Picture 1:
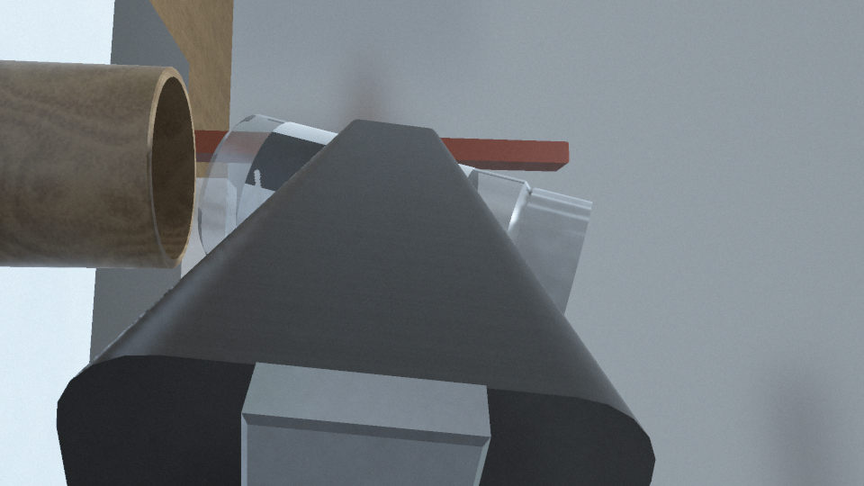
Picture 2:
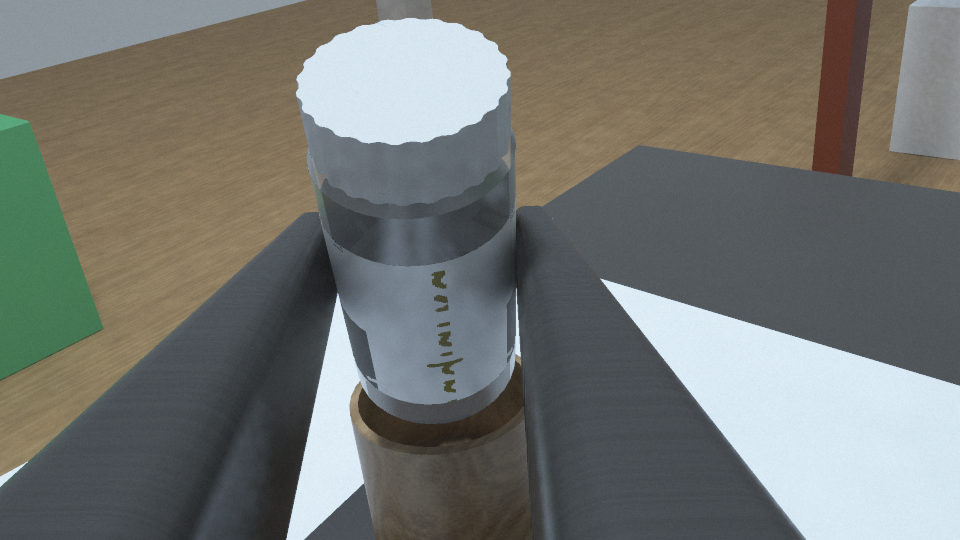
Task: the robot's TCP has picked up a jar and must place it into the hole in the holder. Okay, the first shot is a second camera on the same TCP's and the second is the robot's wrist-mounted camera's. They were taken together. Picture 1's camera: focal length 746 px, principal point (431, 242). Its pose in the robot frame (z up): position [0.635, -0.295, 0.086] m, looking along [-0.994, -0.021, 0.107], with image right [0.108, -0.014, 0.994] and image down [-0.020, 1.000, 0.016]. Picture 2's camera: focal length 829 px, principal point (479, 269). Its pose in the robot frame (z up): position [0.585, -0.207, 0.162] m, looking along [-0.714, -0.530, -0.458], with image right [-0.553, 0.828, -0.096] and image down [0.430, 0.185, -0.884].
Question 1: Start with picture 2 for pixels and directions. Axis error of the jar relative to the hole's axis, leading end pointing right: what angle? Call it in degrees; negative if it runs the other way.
-1

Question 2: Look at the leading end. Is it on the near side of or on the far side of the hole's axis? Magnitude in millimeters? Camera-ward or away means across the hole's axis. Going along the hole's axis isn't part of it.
8.6 mm to the near side

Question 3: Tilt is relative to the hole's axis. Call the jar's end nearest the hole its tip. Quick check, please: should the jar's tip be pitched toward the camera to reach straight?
Yes

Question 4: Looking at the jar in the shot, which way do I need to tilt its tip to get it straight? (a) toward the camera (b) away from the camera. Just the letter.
a
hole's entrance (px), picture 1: (175, 169)
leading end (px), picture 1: (235, 190)
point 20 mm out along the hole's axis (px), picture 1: (264, 171)
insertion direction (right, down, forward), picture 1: [-0.99, -0.02, -0.11]
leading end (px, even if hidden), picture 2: (436, 360)
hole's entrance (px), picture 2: (443, 390)
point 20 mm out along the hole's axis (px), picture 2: (433, 319)
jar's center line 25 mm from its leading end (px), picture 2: (428, 287)
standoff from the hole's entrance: 14.4 mm
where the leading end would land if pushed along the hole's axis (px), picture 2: (444, 412)
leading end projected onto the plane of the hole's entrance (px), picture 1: (168, 188)

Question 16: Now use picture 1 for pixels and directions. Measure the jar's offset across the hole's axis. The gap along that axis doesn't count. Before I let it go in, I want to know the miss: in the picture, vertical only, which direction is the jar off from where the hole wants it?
Down
